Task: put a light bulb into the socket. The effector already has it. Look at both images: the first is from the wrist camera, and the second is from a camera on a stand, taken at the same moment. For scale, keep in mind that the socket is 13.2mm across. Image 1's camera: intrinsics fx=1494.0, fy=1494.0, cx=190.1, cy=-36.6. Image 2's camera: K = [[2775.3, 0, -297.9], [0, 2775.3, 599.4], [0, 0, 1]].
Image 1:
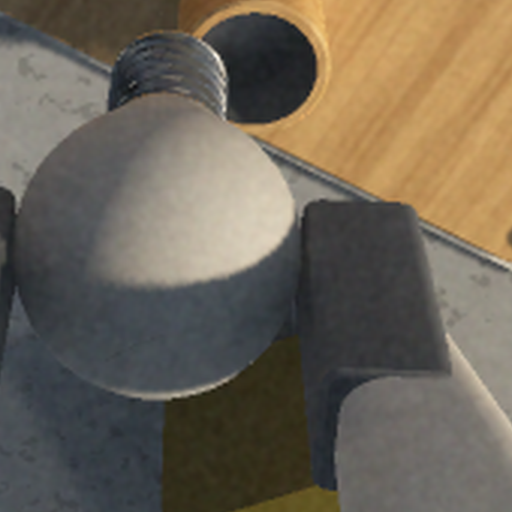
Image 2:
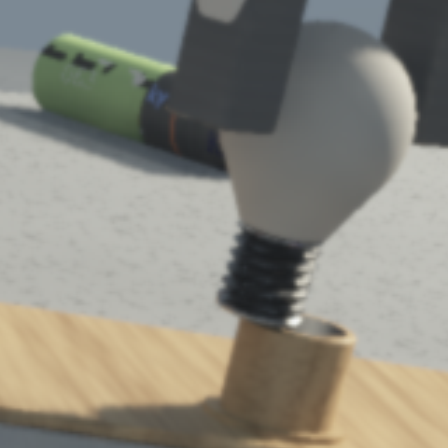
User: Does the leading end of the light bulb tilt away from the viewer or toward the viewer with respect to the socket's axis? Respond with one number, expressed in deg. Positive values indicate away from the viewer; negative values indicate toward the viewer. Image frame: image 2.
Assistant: 4.0
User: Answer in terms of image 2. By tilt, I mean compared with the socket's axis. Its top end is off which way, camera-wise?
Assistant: Toward the camera.
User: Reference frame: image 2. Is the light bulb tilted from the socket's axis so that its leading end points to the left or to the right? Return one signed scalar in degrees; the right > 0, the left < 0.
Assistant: -2.8
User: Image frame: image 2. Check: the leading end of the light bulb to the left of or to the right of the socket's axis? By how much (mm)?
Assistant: Left, 6 mm
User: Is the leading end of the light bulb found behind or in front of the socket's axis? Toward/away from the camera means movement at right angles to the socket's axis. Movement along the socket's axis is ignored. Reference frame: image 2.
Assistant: In front
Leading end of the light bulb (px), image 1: [169, 76]
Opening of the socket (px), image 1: [253, 69]
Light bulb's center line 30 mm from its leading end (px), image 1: [155, 273]
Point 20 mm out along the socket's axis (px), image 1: [261, 175]
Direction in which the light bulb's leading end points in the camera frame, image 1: [0.03, -0.49, 0.87]
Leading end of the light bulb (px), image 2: [257, 312]
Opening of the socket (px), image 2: [298, 323]
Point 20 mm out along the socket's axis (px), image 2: [335, 178]
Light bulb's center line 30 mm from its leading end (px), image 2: [323, 94]
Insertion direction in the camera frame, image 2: [-0.17, 0.93, 0.33]
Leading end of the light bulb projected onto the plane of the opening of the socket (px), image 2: [254, 323]
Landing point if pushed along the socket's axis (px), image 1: [169, 69]
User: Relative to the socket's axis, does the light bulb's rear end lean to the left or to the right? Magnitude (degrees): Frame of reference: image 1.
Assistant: Left, 1.2°
